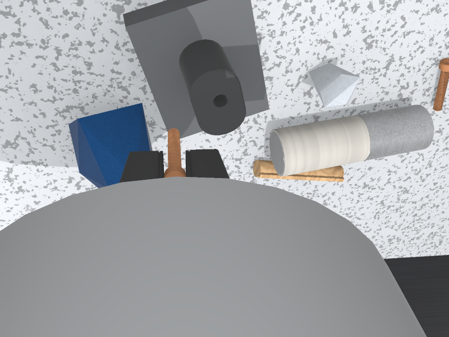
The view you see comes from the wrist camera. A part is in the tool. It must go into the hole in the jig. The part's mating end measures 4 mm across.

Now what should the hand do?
Tilt the part's back end 6° to the right and 9° away from the viewer, pivoting on its leading end. Shift the part 17.8 mm to the right and 5.2 mm toward the viewer. Then push it straight in.
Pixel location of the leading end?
(173, 133)
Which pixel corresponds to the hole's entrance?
(220, 100)
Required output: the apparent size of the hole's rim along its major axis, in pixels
15
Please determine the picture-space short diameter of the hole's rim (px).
12
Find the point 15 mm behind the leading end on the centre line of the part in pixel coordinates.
(174, 158)
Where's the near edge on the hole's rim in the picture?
(218, 94)
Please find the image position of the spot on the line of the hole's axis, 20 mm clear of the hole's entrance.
(236, 139)
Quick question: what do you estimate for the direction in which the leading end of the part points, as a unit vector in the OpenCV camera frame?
[-0.11, -0.58, 0.81]
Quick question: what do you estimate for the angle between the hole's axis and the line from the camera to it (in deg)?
37
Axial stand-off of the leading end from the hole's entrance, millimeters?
1.4 mm
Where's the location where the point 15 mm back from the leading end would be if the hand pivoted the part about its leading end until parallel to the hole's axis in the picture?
(181, 163)
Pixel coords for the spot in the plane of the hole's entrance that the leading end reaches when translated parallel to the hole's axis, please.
(172, 130)
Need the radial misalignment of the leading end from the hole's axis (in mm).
18.5
